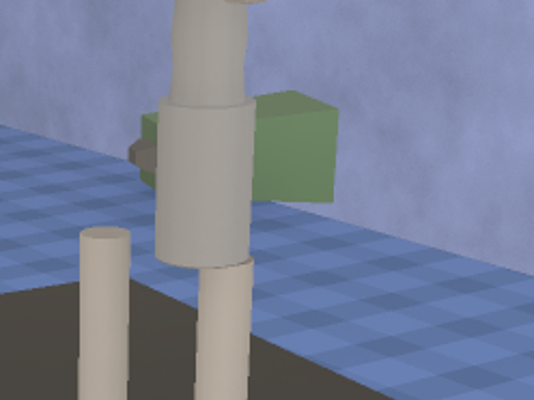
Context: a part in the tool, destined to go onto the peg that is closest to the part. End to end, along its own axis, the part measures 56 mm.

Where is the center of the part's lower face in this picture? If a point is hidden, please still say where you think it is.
x=201, y=257
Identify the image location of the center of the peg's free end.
x=226, y=258
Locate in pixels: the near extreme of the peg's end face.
x=226, y=265
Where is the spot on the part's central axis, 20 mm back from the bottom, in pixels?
x=207, y=101
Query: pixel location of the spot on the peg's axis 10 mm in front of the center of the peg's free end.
x=229, y=182
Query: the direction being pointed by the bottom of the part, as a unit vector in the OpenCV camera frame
[0.02, 0.93, 0.37]
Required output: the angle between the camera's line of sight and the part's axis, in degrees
75
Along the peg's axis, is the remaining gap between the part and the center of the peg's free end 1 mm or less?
yes
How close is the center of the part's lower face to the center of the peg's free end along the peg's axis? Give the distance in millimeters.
0.1 mm
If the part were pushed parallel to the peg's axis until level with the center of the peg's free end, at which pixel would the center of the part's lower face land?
x=201, y=258
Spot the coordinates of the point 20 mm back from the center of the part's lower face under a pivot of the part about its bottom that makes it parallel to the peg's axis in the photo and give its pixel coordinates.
x=207, y=101
